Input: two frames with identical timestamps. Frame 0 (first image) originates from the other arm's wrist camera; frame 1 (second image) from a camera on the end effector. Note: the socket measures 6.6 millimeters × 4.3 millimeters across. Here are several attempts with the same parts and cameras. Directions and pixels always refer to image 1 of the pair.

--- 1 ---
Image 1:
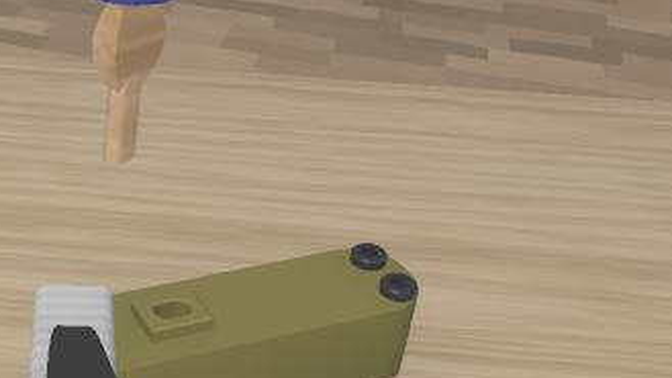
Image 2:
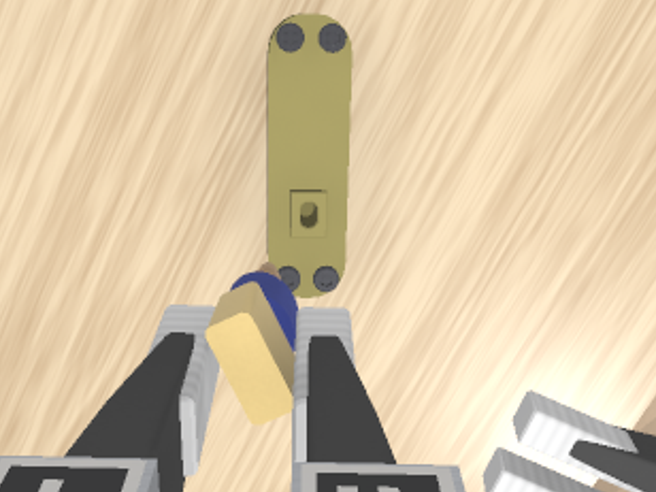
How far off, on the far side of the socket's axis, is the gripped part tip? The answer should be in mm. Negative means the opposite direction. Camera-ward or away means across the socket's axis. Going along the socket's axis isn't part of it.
+5.9
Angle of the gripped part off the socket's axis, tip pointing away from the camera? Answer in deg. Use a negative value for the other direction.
-5
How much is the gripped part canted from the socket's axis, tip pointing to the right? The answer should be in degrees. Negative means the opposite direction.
-2
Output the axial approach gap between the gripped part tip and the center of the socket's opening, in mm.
25.8 mm

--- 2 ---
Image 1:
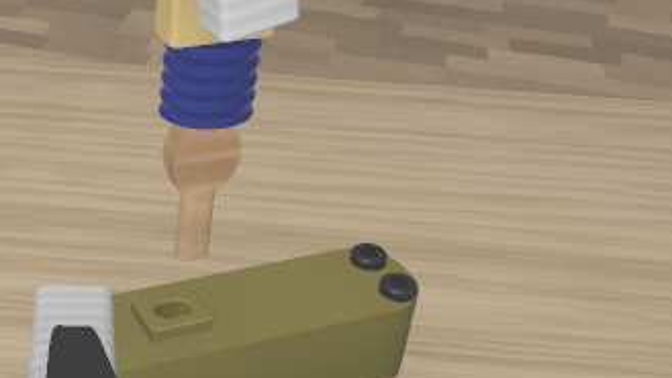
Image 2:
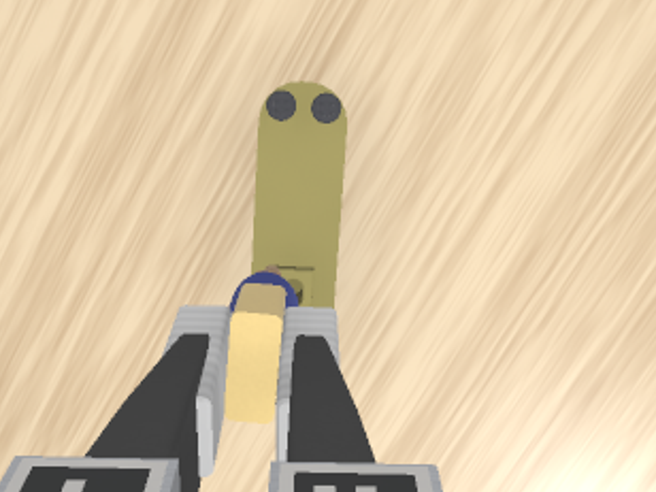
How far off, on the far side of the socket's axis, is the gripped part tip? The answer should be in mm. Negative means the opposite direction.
+6.8
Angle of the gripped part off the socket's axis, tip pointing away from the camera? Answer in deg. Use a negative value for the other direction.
0
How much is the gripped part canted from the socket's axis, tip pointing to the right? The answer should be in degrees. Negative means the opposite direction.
0
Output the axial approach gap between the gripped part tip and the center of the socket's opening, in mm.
7.0 mm
